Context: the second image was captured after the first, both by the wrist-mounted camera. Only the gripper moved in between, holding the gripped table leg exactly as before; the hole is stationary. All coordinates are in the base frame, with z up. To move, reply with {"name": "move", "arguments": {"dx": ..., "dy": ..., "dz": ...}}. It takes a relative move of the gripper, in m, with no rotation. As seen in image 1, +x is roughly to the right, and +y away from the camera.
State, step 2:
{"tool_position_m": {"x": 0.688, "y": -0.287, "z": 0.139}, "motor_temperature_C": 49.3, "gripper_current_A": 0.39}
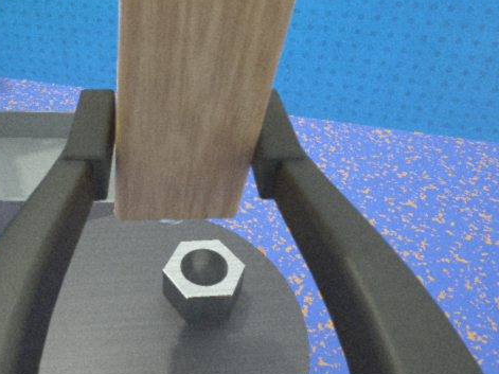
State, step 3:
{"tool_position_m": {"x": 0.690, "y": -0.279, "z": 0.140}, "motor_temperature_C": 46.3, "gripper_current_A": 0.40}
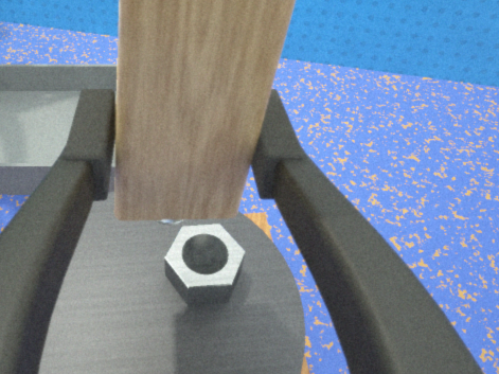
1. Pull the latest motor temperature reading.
46.3 C
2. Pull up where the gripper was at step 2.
{"x": 0.688, "y": -0.287, "z": 0.139}
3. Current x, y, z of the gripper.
{"x": 0.690, "y": -0.279, "z": 0.140}
